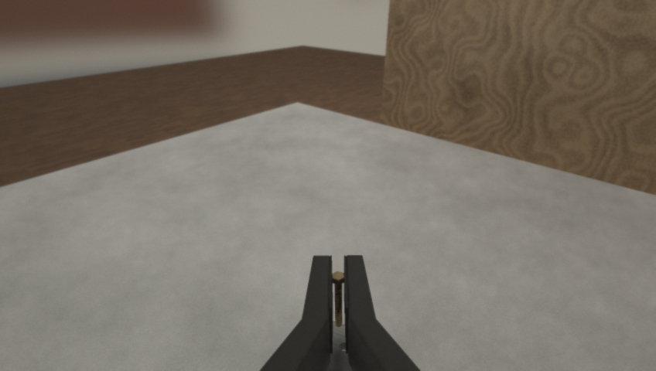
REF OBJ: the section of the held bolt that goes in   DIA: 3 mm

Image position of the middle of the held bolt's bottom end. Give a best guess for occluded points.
(338, 324)
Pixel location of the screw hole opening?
(343, 346)
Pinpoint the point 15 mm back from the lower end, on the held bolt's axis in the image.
(338, 296)
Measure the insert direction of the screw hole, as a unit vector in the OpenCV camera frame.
[0.00, 0.88, 0.48]
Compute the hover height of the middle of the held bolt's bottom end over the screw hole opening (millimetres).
4
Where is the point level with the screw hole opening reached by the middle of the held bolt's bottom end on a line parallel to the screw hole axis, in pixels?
(338, 331)
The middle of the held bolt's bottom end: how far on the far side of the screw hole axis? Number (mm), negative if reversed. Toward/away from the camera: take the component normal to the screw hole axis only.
+7
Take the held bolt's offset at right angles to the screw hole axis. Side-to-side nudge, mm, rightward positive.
2 mm
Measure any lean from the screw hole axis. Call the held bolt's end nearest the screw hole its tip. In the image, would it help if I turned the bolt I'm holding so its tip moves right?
No
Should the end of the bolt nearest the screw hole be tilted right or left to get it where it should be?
left
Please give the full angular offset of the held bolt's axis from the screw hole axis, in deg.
2
